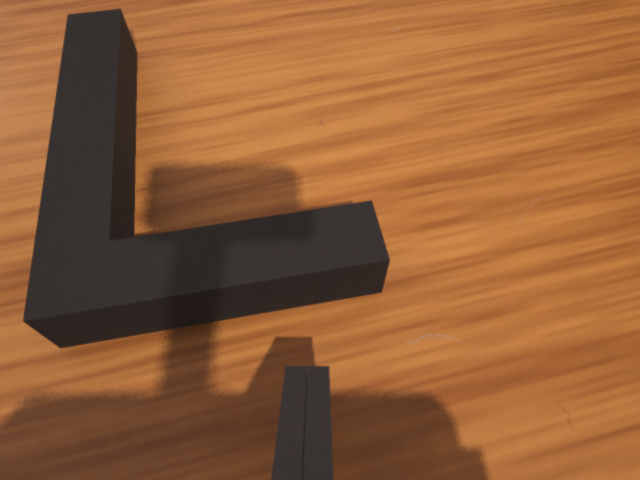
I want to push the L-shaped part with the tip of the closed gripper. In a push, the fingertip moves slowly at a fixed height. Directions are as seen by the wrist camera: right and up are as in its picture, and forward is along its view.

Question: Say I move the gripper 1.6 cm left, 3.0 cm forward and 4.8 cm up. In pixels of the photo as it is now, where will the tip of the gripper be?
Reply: (260, 216)

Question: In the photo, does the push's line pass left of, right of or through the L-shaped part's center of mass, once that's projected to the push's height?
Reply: Right of it

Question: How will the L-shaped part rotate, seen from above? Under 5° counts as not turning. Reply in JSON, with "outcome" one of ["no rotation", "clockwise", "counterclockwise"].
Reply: {"outcome": "counterclockwise"}
